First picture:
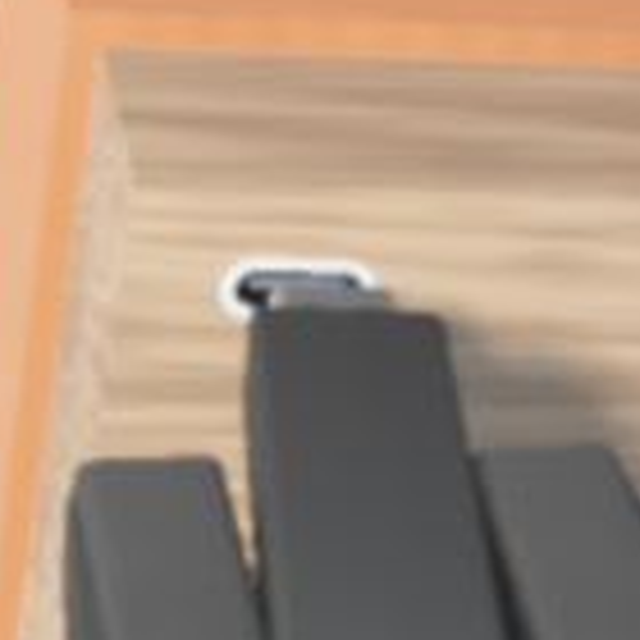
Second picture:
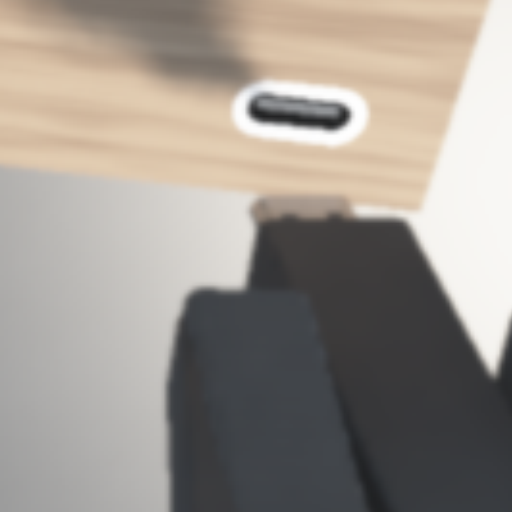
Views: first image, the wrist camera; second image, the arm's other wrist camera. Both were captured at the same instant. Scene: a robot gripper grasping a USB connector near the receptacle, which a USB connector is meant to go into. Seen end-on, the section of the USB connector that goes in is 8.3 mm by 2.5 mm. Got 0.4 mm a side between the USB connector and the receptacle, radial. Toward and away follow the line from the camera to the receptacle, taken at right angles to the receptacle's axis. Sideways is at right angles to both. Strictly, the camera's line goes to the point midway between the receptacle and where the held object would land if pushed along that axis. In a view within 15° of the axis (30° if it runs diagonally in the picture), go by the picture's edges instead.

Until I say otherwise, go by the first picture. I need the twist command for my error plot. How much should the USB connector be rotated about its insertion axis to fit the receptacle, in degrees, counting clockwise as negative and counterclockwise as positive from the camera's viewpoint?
-4°
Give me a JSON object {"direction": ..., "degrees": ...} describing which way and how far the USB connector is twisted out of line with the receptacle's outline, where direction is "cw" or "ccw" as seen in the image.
{"direction": "ccw", "degrees": 4}
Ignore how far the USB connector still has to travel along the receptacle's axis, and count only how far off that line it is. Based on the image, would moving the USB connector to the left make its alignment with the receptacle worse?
No
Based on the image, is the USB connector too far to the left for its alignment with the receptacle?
No
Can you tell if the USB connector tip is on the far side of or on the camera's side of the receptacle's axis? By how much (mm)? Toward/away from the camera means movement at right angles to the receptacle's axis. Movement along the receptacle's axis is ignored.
Camera's side, 3.6 mm
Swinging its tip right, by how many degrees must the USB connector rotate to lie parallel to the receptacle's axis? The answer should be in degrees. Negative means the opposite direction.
-6
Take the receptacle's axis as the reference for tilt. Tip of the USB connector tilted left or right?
Right
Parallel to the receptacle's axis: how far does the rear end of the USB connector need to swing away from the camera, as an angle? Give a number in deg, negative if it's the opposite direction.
+3
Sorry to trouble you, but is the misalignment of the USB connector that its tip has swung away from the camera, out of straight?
Yes
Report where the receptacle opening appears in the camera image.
(298, 289)
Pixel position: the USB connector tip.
(333, 299)
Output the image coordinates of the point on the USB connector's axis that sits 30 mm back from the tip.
(370, 577)
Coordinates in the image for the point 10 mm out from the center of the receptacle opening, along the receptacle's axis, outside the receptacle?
(325, 370)
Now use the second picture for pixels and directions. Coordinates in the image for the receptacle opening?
(299, 112)
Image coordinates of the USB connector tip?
(298, 206)
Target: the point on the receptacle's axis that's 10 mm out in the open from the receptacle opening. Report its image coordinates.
(319, 178)
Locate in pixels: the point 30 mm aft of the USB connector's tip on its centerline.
(416, 449)
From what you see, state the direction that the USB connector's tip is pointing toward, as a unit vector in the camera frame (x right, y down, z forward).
[-0.13, -0.58, 0.80]
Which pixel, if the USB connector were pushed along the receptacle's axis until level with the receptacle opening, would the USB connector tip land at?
(284, 154)
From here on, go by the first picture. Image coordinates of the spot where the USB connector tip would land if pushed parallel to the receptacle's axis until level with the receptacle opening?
(311, 238)
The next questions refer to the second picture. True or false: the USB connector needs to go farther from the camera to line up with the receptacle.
False
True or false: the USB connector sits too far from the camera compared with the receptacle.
True
